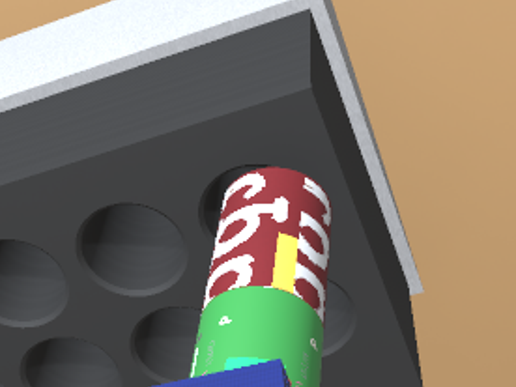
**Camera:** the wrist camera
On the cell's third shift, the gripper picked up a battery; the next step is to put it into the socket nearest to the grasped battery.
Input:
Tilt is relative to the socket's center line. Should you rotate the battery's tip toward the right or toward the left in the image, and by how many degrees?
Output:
Toward the left, 3°
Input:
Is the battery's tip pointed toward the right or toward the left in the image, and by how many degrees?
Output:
Toward the right, 3°
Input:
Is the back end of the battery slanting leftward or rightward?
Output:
It slants leftward.
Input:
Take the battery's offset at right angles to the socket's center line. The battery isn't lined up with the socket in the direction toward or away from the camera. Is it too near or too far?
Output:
Too near
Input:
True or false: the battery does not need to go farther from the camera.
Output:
False
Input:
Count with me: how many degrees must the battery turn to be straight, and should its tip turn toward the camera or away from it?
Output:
9 degrees, away from the camera.
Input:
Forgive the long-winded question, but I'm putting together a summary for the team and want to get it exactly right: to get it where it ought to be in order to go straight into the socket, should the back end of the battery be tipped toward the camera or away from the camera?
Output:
Toward
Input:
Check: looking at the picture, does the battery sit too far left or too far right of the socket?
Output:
Too far right
